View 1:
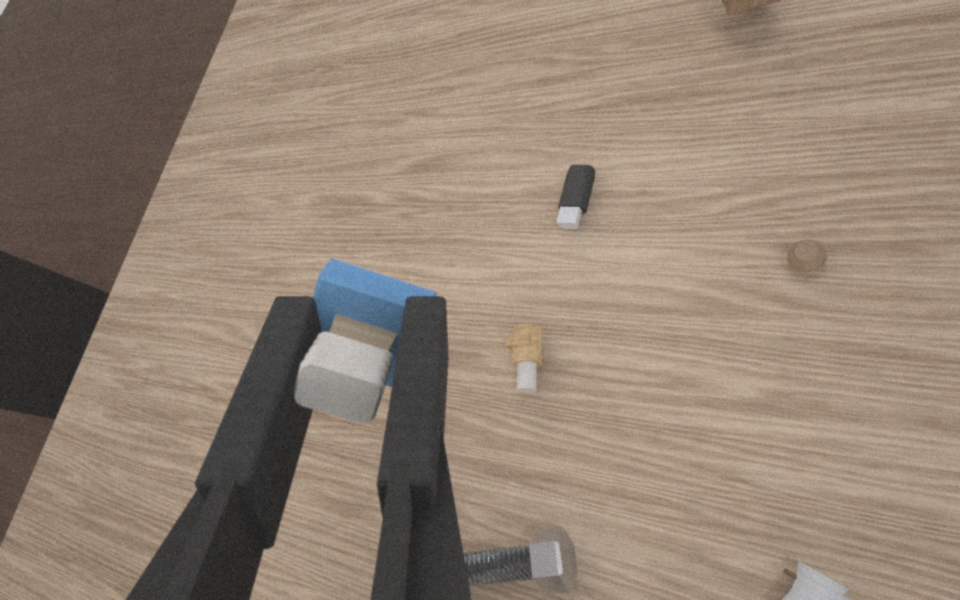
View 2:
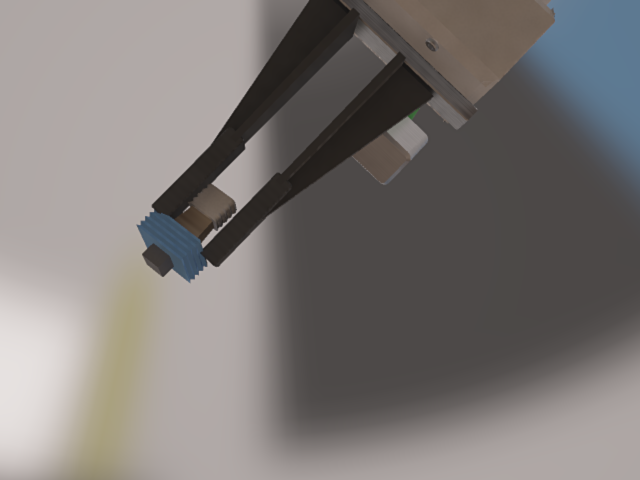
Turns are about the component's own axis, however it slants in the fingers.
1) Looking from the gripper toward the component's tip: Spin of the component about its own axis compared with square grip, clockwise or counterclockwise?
clockwise

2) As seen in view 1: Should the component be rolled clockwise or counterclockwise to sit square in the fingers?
counterclockwise

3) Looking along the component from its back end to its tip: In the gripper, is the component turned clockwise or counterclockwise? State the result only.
clockwise

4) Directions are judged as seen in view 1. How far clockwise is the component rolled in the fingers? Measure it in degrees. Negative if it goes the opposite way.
19
